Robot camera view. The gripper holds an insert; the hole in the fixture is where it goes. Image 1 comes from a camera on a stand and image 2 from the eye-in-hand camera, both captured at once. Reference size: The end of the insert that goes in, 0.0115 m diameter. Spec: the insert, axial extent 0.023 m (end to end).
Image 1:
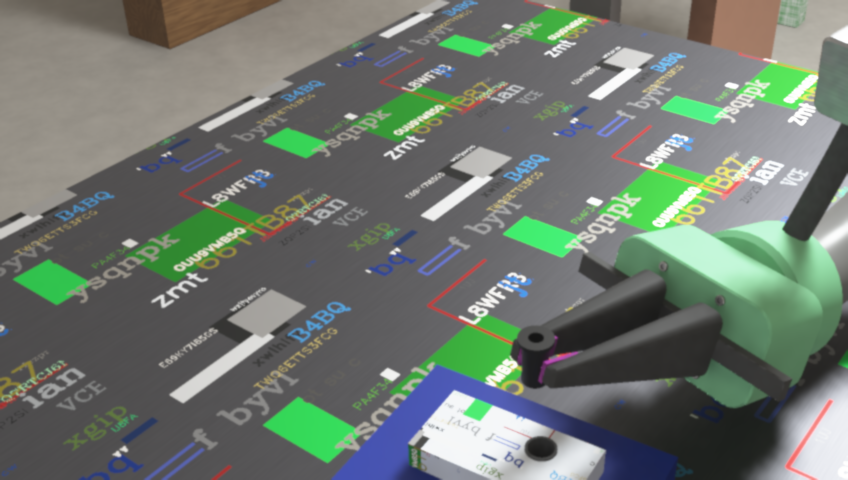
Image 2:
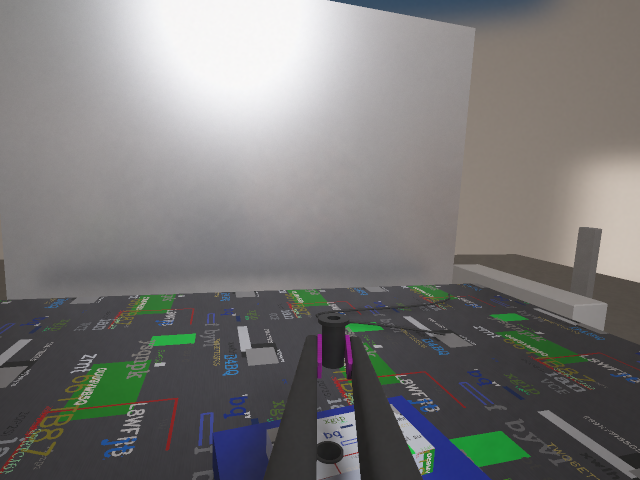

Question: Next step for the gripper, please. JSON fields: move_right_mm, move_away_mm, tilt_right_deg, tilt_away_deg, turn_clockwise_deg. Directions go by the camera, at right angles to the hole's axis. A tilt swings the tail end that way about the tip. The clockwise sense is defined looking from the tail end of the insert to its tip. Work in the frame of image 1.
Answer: {"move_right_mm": 4.1, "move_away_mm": 3.6, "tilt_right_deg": 0, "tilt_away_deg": 2, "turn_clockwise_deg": 0}
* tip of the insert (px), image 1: (534, 379)
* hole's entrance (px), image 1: (541, 447)
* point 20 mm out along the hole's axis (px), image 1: (542, 414)
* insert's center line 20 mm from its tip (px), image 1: (535, 343)
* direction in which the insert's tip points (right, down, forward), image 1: [0.04, 0.81, 0.59]
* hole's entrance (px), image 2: (328, 451)
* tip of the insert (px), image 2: (332, 363)
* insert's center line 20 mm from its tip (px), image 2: (333, 324)
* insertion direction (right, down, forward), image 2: [-0.04, 0.99, 0.14]
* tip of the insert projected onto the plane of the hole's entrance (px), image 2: (328, 443)
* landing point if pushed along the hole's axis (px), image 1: (531, 452)
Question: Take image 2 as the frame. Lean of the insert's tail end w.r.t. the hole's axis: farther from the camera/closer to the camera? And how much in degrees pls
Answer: farther, 2 deg
